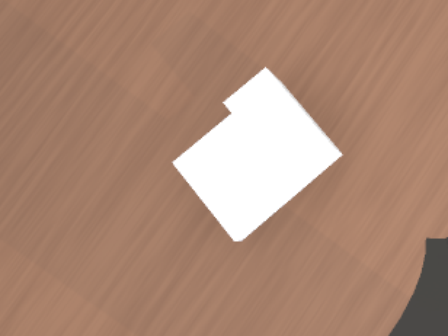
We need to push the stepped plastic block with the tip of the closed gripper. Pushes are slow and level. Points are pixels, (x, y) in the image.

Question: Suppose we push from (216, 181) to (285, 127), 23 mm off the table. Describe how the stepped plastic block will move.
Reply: It slides along with almost no turn.
